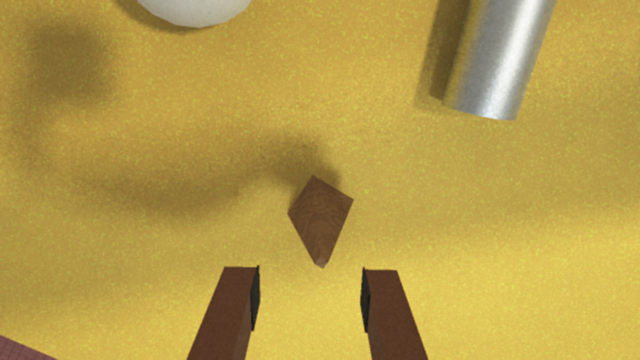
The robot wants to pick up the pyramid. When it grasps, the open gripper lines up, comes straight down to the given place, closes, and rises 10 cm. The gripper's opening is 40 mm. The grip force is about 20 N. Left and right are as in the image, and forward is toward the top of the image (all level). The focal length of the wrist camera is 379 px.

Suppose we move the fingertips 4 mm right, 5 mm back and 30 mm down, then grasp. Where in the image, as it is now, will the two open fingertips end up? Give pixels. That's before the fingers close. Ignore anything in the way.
(278, 255) and (362, 257)

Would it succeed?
Yes
